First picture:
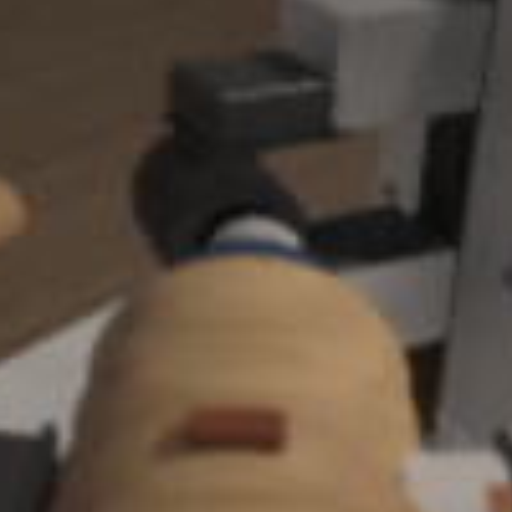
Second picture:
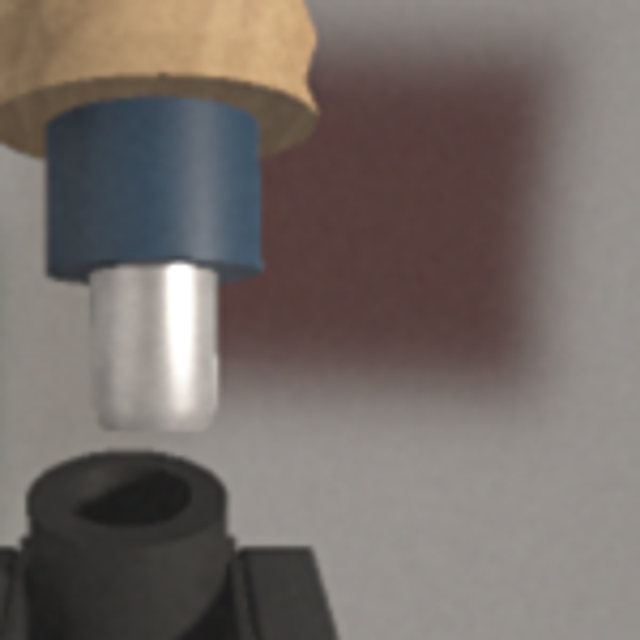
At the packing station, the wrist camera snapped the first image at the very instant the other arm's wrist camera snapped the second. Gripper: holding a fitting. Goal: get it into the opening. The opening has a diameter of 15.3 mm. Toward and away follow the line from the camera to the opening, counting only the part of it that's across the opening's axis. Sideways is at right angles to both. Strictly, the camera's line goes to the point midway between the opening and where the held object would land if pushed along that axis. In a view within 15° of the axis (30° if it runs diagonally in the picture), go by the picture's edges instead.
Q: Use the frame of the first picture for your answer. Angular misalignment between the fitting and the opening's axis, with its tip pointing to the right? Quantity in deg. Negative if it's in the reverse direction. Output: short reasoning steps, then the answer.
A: Tip at (254, 253)
50 mm back along its center line: (242, 481)
If it were straight, that would be at (412, 467)
The difference has a component of 143.5 px to the left
At about 9.18 px/mm, that's 143.5 / 9.18 = 15.6 mm
Its back end leans asin(15.6 / 50) = 18° that way, so its tip points to the right
Final answer: 18
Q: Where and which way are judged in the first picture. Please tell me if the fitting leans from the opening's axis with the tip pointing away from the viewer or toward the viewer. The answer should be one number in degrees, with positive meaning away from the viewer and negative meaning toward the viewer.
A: 13
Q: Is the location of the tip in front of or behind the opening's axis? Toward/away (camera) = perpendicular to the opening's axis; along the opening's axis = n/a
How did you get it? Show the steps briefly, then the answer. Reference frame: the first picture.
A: The first picture: tip at (254, 253), opening at (238, 247)
The second picture: tip at (154, 429), opening at (127, 493)
Let g be the gap along the axis, d the offset away from the first picture's camera, and s the offset to the right in the first picture
s ≈ 1.4 mm
In the first picture it looks 2.2 mm out along the axis: 0.58 g + 0.82 d - 0.01 s = 2.2
In the second picture it looks 7.2 mm out along the axis: 0.88 g - 0.26 d - 0.39 s = 7.2
Solving: g = 7.9 mm, d = -2.9 mm
Final answer: in front
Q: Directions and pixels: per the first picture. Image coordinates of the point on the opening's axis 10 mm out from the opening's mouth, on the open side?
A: (261, 278)
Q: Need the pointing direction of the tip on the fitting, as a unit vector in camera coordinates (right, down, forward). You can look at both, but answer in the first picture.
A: [0.02, -0.41, 0.91]
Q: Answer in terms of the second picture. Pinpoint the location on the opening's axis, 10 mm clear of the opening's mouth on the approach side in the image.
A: (126, 414)
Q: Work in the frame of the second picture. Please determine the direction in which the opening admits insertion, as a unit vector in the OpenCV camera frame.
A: [0.01, 0.96, 0.27]
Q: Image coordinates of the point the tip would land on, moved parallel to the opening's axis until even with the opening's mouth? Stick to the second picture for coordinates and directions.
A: (154, 491)
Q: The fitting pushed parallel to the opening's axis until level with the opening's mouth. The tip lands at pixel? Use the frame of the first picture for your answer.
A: (237, 229)
